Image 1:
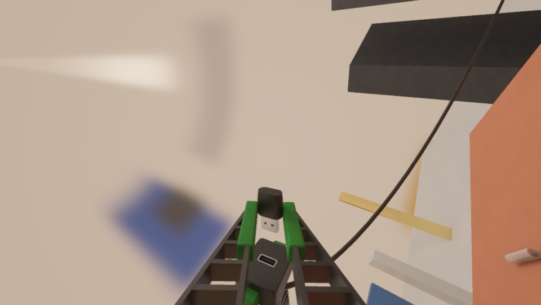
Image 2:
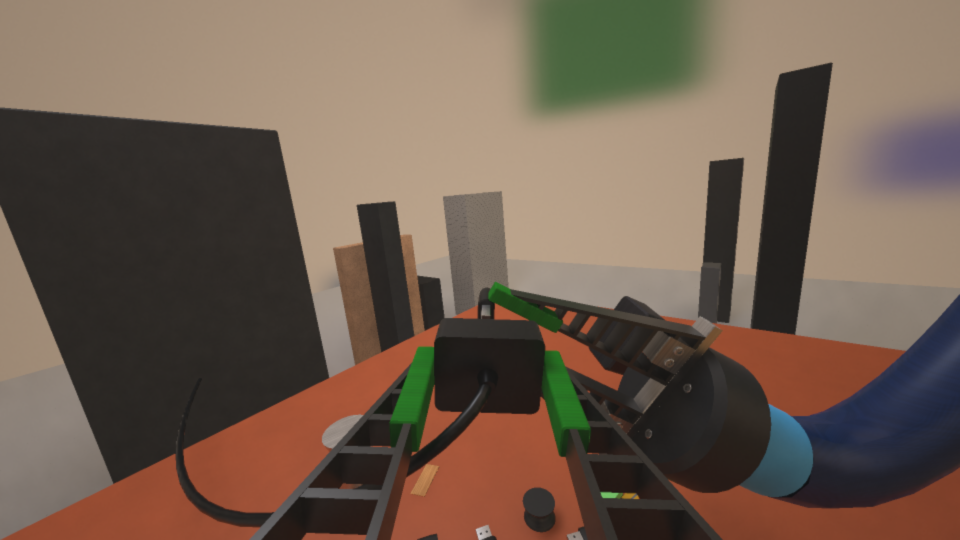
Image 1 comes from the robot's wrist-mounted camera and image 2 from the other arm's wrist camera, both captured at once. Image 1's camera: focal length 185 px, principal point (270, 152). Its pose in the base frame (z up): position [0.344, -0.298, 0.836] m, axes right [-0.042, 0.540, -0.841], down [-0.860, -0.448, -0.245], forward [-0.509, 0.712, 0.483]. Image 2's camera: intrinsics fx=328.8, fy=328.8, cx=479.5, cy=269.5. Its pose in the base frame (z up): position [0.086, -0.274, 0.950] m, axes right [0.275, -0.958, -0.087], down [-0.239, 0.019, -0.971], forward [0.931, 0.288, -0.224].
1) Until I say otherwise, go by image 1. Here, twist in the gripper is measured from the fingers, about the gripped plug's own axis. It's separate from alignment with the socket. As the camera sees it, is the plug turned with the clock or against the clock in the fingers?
with

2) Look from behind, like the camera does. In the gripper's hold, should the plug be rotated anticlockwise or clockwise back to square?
It should be rotated anticlockwise by 26 degrees.
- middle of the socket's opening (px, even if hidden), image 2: (487, 354)

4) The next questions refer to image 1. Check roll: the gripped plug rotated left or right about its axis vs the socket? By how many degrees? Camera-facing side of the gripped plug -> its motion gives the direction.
0°
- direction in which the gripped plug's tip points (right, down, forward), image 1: [0.01, 0.96, 0.28]
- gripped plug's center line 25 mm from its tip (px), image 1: (270, 197)
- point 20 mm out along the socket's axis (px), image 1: (268, 237)
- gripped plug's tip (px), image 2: (485, 326)
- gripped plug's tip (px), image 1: (270, 229)
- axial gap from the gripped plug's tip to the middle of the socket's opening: 27 mm
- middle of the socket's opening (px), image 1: (267, 260)

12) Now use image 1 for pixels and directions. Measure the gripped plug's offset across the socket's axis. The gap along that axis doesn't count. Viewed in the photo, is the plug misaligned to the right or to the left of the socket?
Right

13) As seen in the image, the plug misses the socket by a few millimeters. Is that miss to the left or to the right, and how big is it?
To the right, 1 mm
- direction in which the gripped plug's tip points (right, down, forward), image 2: [-0.04, 0.33, -0.94]
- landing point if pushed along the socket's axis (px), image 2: (485, 356)
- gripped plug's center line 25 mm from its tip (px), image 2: (486, 304)
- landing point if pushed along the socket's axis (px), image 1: (268, 260)
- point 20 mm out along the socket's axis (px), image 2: (487, 331)

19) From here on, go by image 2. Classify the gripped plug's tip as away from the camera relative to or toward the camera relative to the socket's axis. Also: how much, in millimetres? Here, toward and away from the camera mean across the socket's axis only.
away, 1 mm

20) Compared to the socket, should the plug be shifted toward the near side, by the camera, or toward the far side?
Toward the near side, 1 mm.
